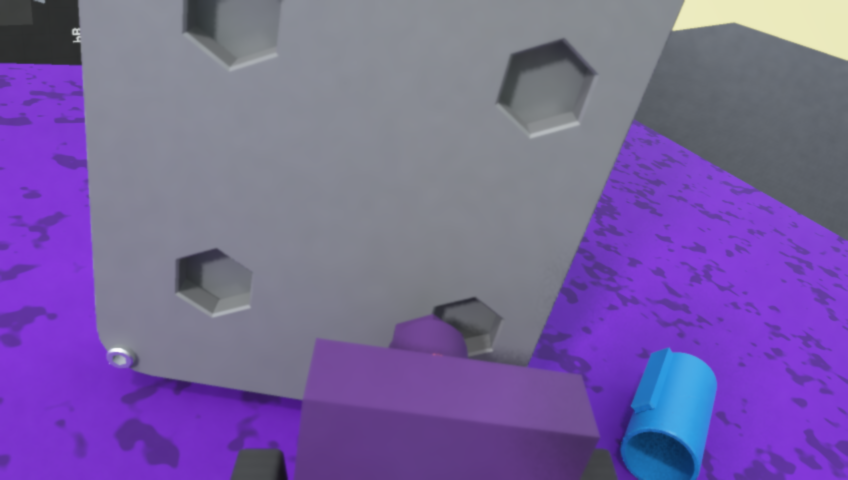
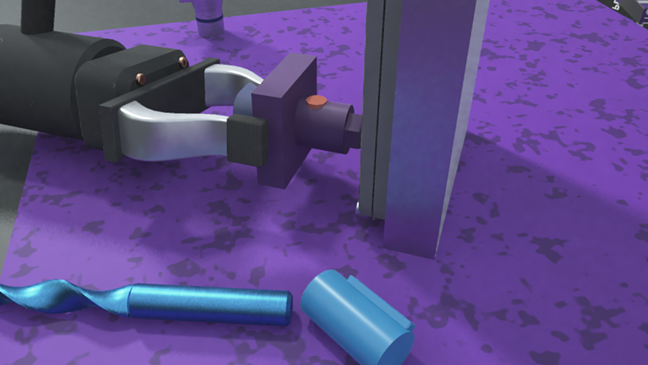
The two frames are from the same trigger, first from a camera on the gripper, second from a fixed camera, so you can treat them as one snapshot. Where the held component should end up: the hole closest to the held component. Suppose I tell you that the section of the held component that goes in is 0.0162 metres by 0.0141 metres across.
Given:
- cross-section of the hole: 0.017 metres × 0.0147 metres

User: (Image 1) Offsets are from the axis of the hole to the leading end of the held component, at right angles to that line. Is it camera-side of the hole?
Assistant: Yes.
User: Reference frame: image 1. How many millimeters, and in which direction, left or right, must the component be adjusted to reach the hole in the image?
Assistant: 8 mm, right
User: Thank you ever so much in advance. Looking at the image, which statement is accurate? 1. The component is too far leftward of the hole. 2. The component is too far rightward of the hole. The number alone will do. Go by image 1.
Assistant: 1
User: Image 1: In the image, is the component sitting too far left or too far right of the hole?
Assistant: Left
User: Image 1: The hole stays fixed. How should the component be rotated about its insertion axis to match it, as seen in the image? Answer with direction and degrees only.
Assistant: clockwise 2.6 degrees
